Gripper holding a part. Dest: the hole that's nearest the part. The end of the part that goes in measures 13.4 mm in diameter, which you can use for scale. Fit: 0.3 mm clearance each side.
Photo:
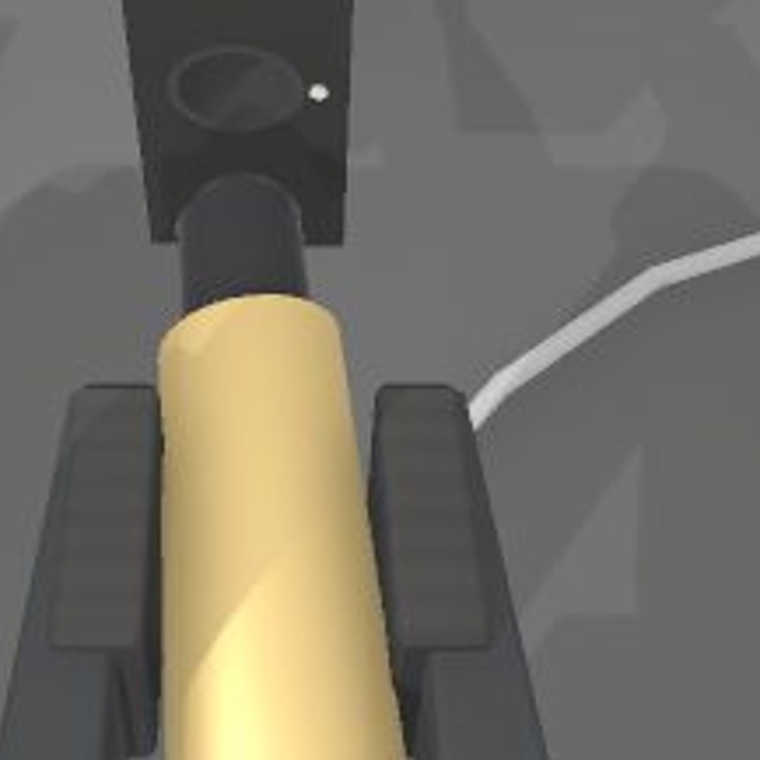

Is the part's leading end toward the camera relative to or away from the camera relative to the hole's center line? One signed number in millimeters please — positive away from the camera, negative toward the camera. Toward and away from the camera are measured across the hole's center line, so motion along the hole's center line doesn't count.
3.4
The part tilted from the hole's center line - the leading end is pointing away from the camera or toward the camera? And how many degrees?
2° away
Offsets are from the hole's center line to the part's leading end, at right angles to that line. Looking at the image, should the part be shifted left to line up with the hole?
Yes
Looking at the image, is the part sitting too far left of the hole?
No
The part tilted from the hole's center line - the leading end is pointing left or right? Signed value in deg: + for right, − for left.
-7
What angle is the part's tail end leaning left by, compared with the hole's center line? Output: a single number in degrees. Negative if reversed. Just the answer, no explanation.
-7
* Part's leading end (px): (236, 199)
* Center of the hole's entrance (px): (235, 89)
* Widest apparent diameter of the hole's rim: 118 px
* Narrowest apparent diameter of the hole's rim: 72 px
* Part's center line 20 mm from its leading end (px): (256, 422)
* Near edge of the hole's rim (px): (237, 52)
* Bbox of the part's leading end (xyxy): [195, 173, 278, 224]
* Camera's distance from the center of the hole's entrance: 13.9 cm
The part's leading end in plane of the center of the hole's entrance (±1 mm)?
No
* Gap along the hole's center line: 10.4 mm
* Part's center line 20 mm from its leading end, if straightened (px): (228, 427)
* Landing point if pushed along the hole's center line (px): (240, 106)
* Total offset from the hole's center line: 3.4 mm
